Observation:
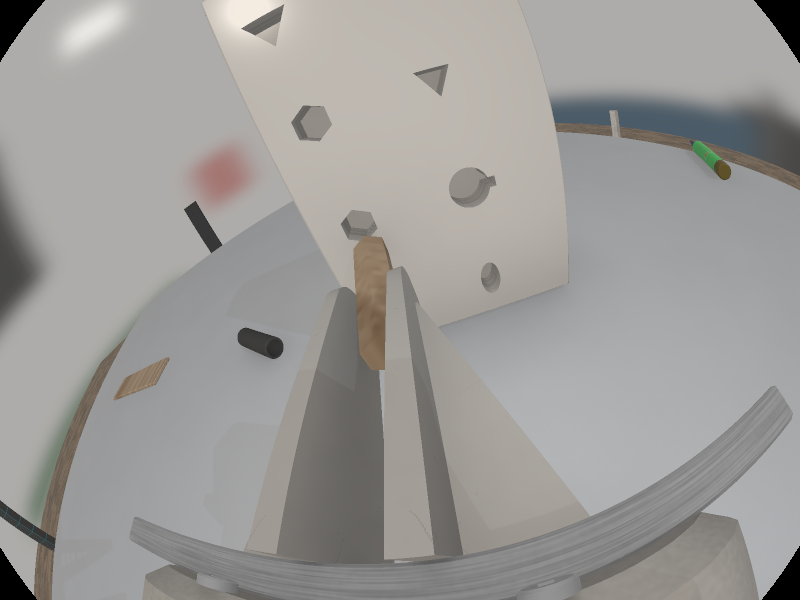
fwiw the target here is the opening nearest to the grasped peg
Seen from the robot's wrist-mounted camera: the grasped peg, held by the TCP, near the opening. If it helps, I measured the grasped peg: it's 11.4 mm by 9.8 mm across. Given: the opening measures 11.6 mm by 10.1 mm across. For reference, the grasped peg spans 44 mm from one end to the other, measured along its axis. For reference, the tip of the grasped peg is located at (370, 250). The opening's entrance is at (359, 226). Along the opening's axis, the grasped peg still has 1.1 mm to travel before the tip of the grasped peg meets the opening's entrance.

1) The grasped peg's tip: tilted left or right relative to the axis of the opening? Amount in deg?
6° left
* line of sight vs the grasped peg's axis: 28°

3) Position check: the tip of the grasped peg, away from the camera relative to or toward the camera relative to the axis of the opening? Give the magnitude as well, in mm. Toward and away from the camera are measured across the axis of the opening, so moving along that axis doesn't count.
7.5 mm away

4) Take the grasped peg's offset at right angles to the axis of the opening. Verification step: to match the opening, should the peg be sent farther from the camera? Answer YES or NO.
NO
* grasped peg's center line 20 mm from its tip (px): (376, 285)
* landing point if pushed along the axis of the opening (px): (371, 248)

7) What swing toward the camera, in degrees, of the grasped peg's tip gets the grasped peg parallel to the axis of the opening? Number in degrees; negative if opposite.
-1

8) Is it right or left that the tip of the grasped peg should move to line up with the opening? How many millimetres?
4.5 mm left

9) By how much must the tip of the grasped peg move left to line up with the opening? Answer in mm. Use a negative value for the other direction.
4.5
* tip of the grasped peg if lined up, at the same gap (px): (358, 227)
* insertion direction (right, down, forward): [-0.06, -0.60, 0.80]
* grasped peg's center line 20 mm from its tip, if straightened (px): (369, 284)
